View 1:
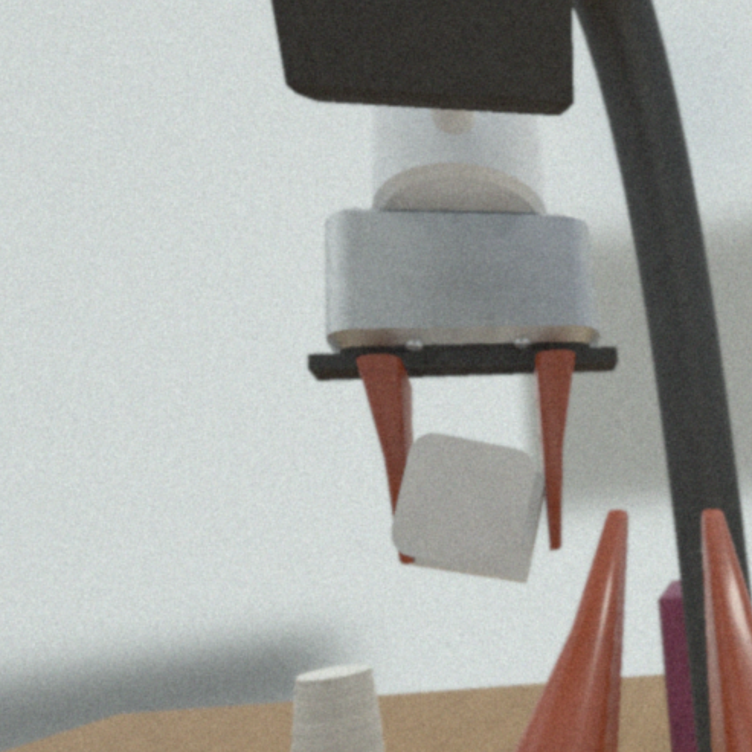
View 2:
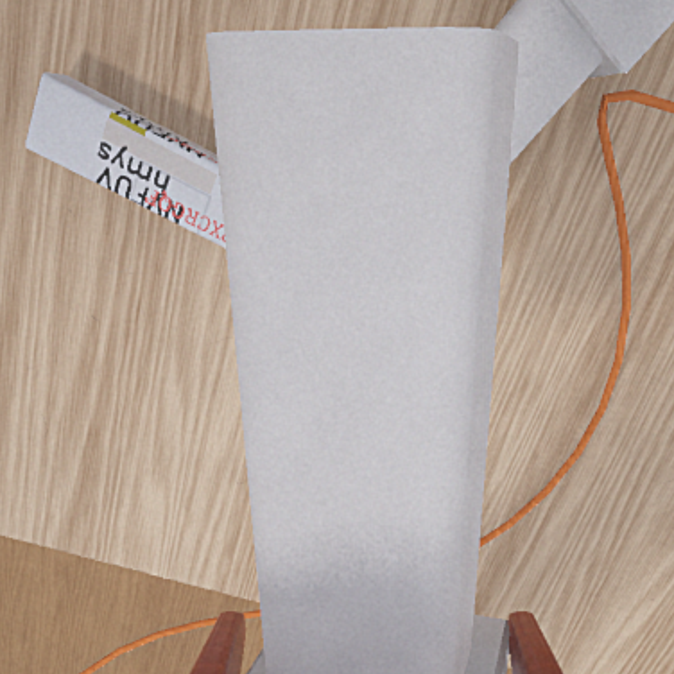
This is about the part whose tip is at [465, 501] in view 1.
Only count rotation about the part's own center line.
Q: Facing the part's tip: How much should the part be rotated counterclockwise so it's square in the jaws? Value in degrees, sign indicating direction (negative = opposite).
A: 15
